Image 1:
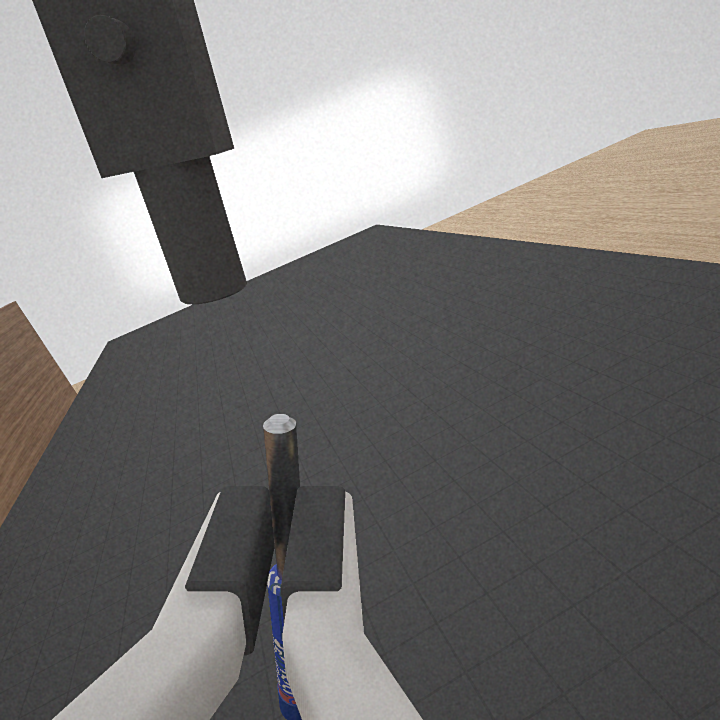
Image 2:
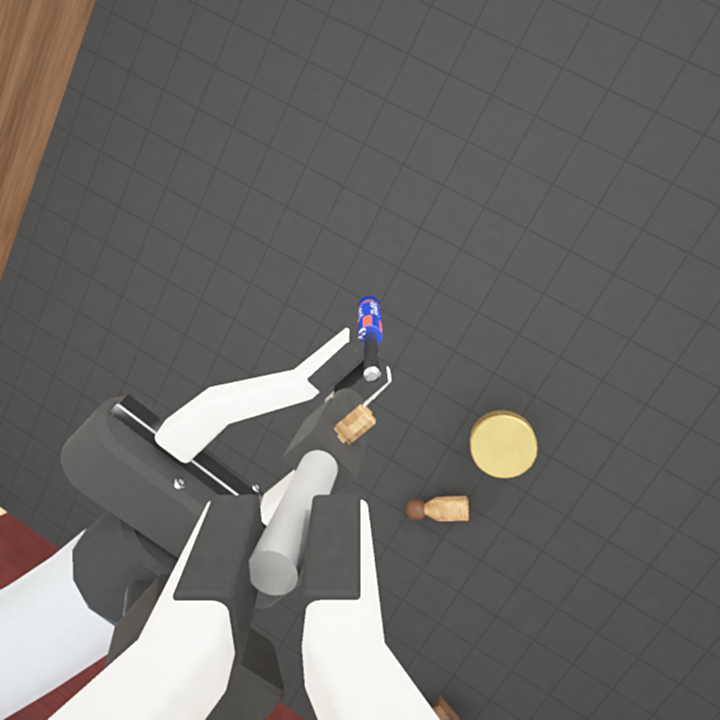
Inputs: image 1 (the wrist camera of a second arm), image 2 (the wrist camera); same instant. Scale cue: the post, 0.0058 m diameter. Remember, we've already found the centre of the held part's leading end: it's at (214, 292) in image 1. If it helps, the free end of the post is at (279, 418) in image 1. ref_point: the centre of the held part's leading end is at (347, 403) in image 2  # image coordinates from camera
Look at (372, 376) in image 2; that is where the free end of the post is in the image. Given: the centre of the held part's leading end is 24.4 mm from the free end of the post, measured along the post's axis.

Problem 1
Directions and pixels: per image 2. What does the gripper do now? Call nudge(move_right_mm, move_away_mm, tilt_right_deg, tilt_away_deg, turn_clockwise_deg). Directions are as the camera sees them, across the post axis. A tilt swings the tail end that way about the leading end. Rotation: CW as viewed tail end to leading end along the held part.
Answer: nudge(8.1, 2.5, 8, 7, 0)
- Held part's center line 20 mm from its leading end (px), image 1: (167, 149)
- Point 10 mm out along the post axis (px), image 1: (275, 367)
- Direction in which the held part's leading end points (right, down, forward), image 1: [0.19, 0.88, 0.43]
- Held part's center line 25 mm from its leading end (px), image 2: (331, 438)
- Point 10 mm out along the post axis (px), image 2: (372, 389)
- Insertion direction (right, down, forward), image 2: [0.00, -0.41, 0.91]
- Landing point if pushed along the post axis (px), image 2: (349, 369)
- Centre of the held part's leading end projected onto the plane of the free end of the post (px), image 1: (232, 431)
